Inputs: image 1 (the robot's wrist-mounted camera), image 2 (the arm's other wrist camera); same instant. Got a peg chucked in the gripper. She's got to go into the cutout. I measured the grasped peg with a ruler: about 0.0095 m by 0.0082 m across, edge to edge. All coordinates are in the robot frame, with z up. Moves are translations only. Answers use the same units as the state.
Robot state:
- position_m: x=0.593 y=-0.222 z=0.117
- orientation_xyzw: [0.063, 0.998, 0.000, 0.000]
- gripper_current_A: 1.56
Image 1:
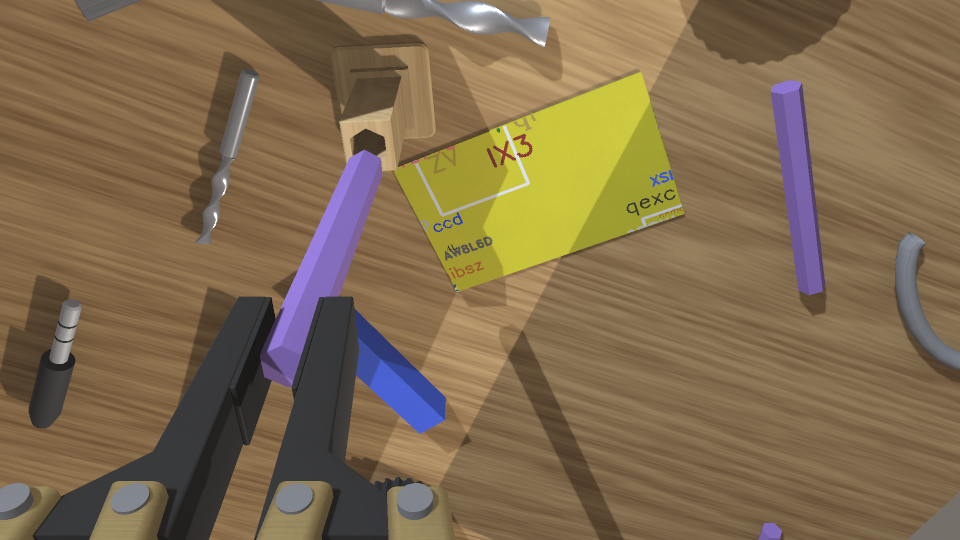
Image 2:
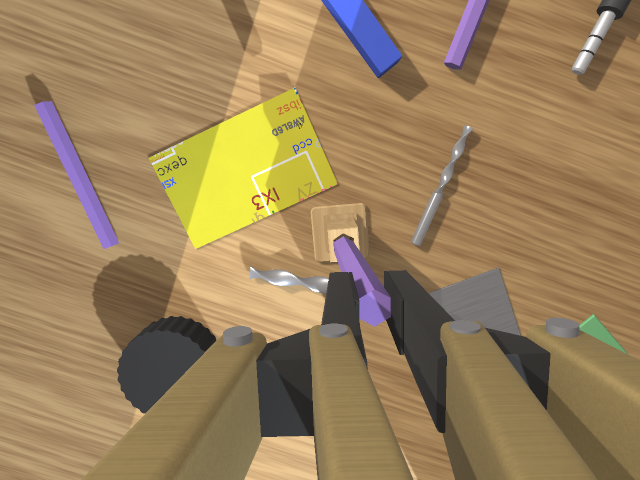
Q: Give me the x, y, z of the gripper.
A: x=0.593 y=-0.222 z=0.117
